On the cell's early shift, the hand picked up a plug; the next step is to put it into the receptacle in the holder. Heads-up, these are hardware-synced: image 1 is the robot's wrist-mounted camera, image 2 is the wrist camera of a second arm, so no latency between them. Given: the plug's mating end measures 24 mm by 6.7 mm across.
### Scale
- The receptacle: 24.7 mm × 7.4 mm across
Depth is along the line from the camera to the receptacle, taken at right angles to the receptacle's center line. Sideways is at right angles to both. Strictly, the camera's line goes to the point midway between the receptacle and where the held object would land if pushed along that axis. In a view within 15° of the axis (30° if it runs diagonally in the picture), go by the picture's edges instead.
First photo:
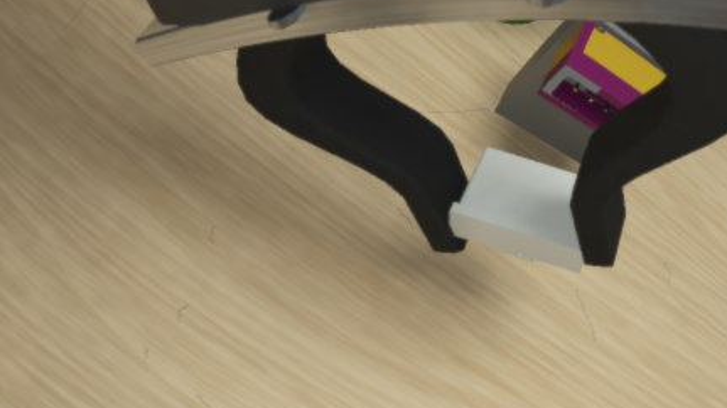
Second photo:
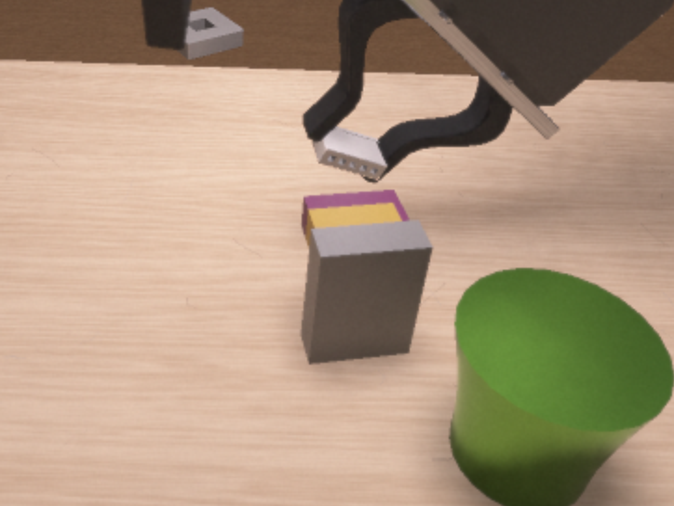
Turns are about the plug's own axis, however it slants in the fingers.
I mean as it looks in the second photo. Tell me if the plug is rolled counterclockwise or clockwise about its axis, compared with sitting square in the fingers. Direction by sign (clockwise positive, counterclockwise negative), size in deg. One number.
-19.8
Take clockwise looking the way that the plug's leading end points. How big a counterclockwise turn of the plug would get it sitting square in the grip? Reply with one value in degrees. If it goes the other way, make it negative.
19.8
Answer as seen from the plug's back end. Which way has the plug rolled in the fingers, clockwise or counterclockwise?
Clockwise
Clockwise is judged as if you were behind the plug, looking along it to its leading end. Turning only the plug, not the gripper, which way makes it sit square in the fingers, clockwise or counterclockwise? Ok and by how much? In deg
Counterclockwise, 19.8°
